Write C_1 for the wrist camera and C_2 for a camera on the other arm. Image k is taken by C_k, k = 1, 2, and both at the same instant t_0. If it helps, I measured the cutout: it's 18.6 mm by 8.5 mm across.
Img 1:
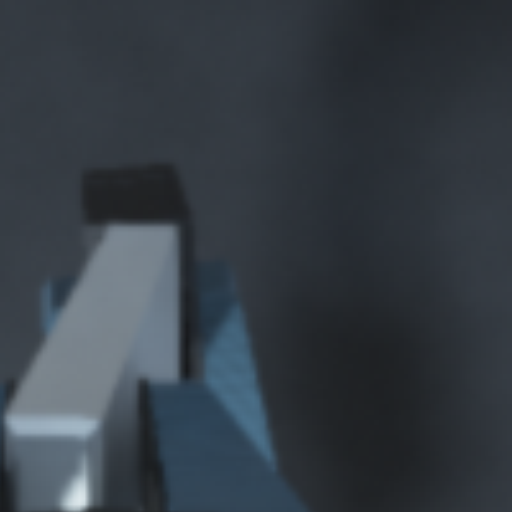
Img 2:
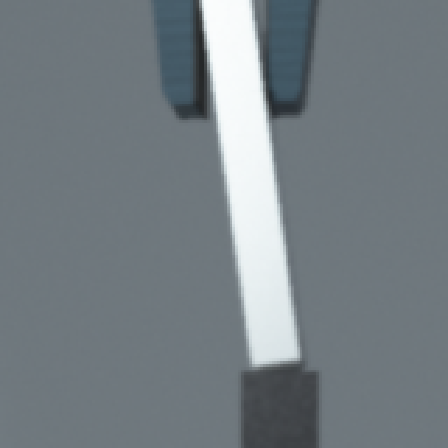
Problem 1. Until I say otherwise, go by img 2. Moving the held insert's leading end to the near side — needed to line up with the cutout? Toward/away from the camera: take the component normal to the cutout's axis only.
Yes
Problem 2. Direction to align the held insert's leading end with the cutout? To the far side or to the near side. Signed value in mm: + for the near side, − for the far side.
1.9
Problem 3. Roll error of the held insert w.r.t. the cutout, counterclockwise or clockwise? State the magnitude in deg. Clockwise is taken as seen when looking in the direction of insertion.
Clockwise, 4.3 degrees
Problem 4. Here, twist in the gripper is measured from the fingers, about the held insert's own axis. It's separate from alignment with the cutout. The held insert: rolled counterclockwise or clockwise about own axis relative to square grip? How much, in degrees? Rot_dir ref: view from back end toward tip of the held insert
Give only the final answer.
Counterclockwise, 0.1 degrees
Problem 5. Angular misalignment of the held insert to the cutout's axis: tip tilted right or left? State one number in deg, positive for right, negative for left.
8.1
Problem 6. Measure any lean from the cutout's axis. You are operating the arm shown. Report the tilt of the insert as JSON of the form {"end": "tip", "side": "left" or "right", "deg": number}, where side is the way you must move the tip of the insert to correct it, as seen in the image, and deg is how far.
{"end": "tip", "side": "left", "deg": 8.1}
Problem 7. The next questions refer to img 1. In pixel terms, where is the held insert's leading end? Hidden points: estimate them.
(145, 304)
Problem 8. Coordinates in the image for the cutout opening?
(146, 320)
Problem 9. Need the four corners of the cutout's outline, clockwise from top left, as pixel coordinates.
(97, 237), (180, 229), (194, 402), (113, 410)
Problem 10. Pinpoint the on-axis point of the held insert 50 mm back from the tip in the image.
(82, 464)
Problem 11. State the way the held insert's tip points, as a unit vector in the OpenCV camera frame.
[0.14, -0.25, 0.96]
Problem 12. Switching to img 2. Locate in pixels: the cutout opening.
(282, 374)
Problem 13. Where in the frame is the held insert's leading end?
(282, 371)
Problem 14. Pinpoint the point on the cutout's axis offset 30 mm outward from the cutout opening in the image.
(282, 177)
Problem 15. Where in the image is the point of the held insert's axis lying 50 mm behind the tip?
(238, 49)
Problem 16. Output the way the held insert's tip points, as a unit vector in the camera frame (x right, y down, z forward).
[0.14, 0.99, 0.00]
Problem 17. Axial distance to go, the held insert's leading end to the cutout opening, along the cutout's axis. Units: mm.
0.6 mm
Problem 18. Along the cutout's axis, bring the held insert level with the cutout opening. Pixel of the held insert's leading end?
(282, 375)
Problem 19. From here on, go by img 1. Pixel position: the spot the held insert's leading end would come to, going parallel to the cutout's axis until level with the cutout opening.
(145, 303)
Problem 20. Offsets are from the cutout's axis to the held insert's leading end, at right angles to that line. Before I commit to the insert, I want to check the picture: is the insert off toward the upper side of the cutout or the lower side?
It's off toward the upper side in the picture.
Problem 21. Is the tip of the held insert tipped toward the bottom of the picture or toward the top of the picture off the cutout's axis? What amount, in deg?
Up, 1.0 degrees
